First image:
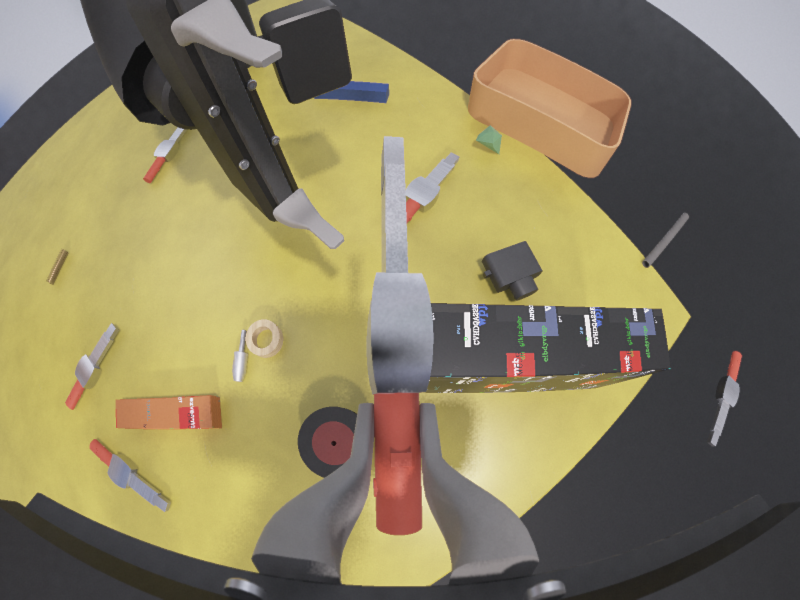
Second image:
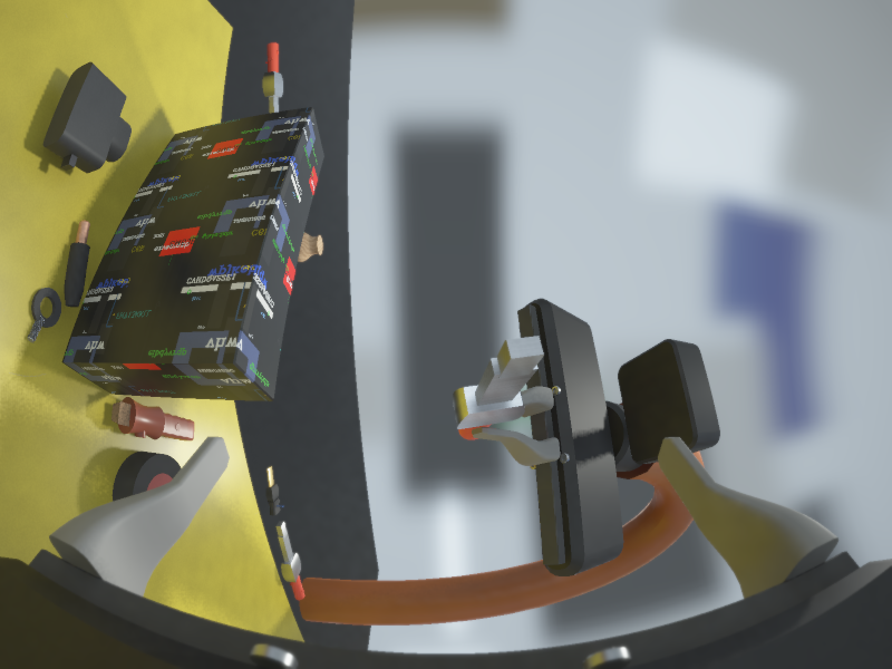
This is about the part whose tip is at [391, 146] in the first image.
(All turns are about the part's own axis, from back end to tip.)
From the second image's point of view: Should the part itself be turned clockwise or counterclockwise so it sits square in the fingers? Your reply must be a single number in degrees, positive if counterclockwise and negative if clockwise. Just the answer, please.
-7

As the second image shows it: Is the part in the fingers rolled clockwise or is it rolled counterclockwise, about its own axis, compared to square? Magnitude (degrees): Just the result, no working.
counterclockwise, 7°

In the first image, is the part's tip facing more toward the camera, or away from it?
away

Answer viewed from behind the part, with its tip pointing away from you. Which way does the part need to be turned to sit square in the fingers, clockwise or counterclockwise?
counterclockwise
